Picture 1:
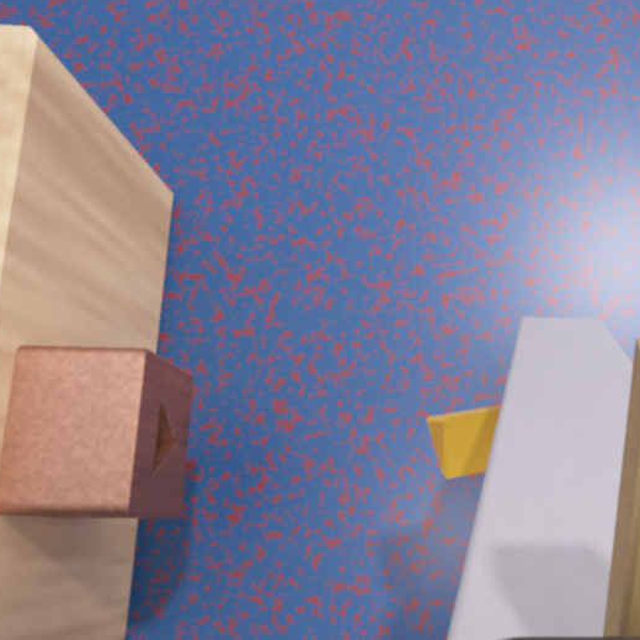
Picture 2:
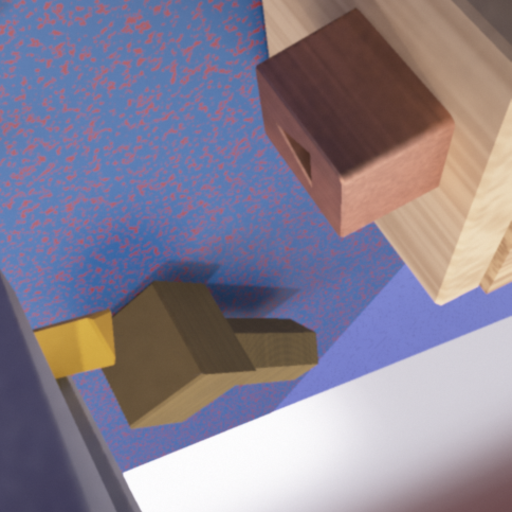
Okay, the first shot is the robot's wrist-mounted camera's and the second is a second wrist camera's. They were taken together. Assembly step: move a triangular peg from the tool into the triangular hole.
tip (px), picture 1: (437, 438)
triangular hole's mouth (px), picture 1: (164, 438)
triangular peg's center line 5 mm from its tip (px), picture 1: (467, 433)
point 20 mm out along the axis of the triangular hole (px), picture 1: (288, 440)
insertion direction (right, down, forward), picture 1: [-1.00, -0.03, -0.09]
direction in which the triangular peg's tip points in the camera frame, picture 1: [-0.90, 0.10, -0.43]
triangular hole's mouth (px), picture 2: (298, 154)
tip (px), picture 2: (106, 329)
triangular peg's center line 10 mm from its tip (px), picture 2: (58, 342)
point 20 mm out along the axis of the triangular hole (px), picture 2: (199, 210)
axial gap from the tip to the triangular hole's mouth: 45.0 mm
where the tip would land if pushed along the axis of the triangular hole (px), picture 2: (336, 204)
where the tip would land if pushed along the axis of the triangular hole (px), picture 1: (139, 433)

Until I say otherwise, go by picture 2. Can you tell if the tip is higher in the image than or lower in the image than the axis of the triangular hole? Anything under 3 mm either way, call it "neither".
lower

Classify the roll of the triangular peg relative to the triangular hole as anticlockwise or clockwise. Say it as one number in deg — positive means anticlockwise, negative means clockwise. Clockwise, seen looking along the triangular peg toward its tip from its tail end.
38

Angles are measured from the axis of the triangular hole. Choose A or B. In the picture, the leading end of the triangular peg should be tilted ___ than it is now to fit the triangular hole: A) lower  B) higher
B

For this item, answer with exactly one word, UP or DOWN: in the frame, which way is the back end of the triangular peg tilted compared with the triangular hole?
UP

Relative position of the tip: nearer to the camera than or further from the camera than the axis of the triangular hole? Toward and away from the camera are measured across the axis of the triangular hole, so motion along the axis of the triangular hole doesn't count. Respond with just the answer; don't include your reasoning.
nearer

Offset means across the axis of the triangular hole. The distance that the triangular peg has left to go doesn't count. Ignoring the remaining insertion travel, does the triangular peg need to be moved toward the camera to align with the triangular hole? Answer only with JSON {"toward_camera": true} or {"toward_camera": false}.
{"toward_camera": false}

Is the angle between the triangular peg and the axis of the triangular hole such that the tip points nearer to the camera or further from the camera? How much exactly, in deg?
nearer, 18°

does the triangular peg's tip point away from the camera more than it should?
no

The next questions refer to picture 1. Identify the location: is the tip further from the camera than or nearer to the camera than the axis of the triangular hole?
nearer

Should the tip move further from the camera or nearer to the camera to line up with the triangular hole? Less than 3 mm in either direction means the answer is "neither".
further
